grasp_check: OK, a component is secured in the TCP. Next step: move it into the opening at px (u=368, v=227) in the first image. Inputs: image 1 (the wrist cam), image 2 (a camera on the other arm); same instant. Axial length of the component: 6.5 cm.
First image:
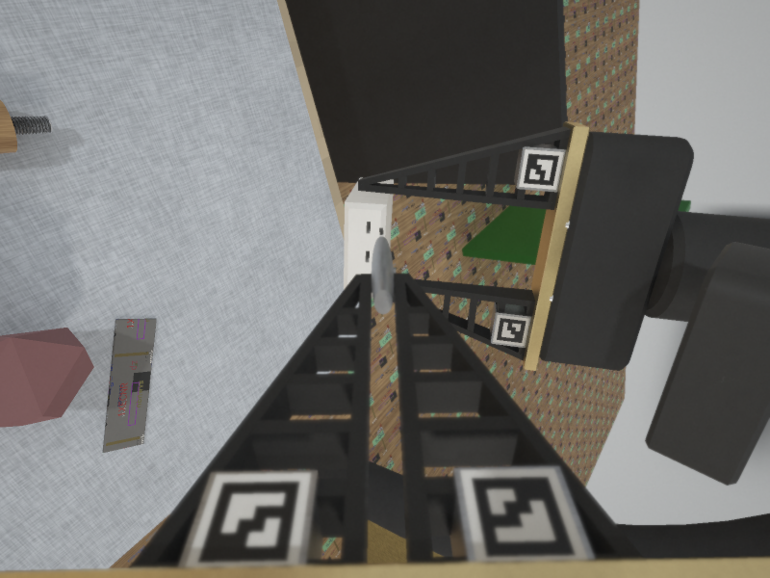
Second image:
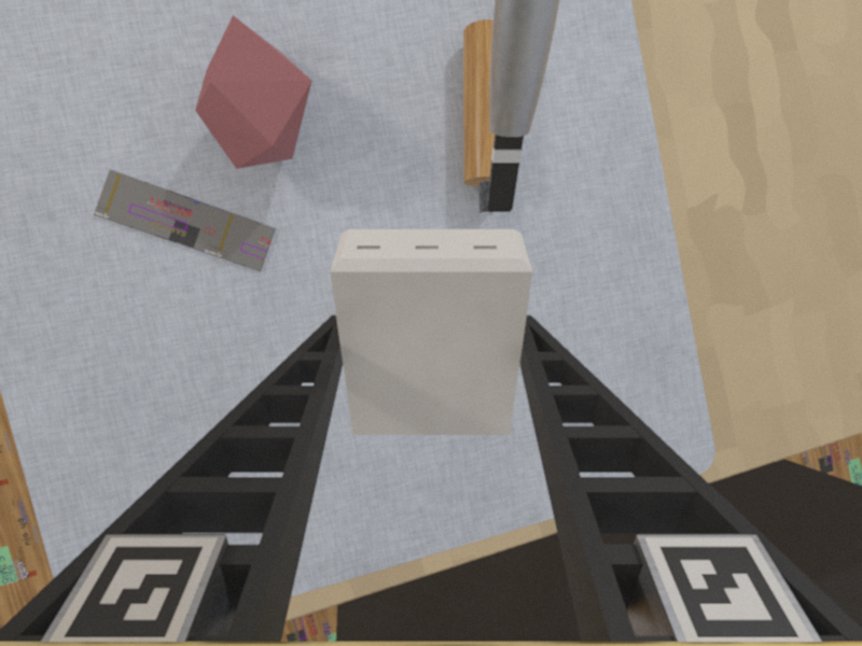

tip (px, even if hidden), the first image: (381,233)
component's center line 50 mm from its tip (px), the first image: (382,281)
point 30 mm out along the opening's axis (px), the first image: (359,251)
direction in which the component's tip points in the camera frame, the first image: [-0.02, -0.39, 0.92]
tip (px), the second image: (499,210)
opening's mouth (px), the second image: (485,247)
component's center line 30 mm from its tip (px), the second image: (521,42)
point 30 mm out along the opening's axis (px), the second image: (495,104)
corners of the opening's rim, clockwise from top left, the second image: (473,245), (496,245), (497,249), (473,249)
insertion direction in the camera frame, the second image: [0.00, 0.79, 0.61]
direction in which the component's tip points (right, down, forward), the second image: [-0.03, 0.74, 0.68]
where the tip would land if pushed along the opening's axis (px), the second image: (494,261)
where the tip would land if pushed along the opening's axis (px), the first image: (383,225)

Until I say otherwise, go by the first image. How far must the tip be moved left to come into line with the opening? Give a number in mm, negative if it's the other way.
5.7

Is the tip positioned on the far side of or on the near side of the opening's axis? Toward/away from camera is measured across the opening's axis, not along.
near side

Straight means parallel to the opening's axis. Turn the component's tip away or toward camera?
toward

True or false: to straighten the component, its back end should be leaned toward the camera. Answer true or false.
false

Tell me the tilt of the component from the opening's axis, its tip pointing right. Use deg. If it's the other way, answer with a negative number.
-4.3

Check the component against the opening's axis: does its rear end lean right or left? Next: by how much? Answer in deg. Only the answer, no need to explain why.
right, 4.3°
